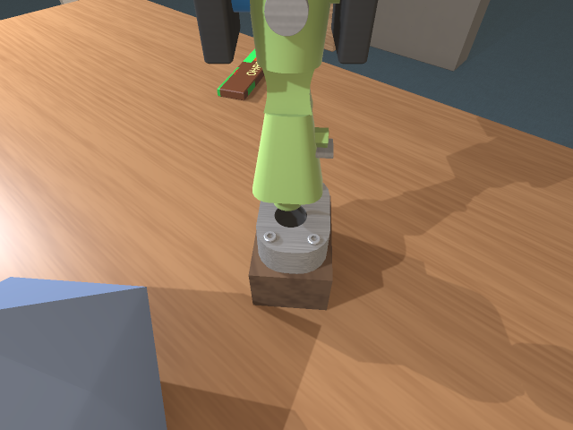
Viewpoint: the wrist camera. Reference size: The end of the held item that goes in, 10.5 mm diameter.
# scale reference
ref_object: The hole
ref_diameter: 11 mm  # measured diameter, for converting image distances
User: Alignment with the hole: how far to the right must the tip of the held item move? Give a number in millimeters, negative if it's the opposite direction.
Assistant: 1.1
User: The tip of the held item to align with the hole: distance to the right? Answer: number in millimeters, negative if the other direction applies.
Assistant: 1.1
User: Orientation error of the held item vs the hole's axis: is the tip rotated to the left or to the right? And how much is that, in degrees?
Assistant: Left, 0.1°
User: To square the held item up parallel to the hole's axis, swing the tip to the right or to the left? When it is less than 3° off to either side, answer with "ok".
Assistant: ok
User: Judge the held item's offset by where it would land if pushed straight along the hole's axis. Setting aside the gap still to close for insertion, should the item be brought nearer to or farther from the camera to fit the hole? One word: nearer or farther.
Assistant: nearer
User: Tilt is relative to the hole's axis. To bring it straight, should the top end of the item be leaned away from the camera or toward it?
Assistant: Lean it 4.1 degrees toward the camera.
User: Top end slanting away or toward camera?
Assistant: away
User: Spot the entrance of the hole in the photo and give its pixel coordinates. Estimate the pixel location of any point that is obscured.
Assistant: [290, 215]
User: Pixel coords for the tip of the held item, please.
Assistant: [287, 201]
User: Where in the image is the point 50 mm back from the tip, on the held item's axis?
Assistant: [289, 49]
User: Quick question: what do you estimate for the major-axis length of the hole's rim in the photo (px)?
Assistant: 31 px
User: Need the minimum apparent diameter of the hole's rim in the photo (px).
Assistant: 23 px
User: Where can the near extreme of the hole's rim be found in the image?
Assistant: [290, 227]
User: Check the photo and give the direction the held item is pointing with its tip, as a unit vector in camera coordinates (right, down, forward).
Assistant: [0.00, 0.72, 0.69]
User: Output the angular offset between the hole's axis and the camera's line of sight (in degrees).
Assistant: 41.8°
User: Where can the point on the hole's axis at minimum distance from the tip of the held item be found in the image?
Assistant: [290, 205]
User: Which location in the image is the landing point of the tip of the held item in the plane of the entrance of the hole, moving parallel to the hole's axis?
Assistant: [287, 210]
